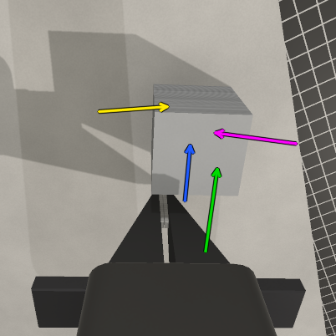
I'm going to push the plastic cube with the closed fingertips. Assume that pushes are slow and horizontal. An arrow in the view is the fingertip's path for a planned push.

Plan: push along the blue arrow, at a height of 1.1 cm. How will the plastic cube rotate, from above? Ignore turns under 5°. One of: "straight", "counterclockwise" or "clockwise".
straight
